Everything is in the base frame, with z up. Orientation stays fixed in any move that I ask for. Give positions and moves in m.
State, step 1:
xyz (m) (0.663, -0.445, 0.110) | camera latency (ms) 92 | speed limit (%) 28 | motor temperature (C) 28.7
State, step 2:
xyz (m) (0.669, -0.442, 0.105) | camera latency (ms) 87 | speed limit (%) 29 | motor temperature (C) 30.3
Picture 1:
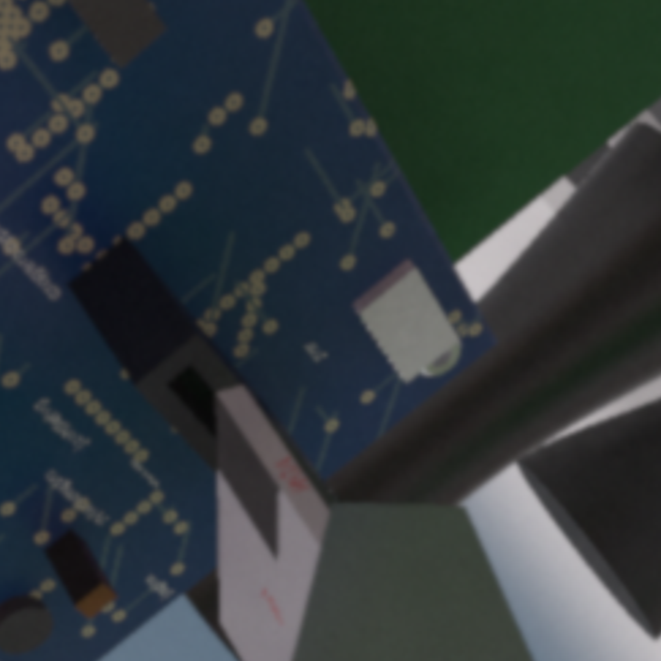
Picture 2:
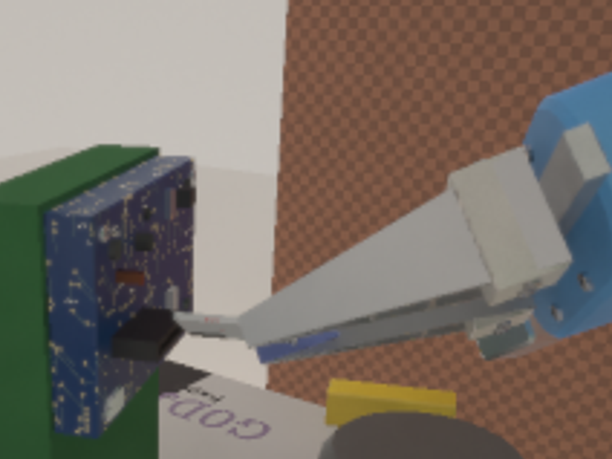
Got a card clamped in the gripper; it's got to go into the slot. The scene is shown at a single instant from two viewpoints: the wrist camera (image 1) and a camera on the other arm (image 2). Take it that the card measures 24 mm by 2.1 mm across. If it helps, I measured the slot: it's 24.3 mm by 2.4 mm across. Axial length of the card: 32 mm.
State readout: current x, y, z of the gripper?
(0.669, -0.442, 0.105)
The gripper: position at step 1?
(0.663, -0.445, 0.110)
